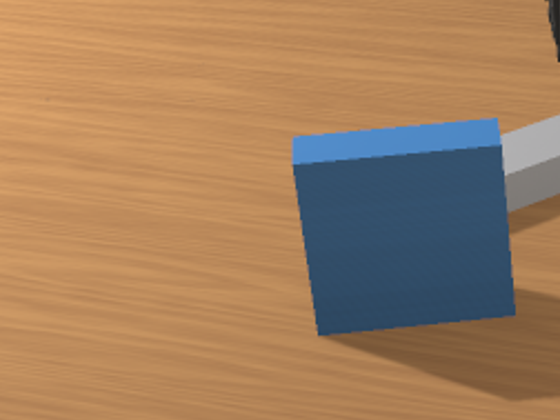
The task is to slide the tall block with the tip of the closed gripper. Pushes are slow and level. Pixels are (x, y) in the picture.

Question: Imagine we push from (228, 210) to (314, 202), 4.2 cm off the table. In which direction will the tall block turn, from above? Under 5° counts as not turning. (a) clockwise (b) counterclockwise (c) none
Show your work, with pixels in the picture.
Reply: In the picture, it goes mostly right.
The center of mass is at (406, 228). Projected to the push's height, it's at (402, 194).
The push's line passes through the center of mass.
Pushing right, through the center of mass, slides it with almost no turn.
Answer: c
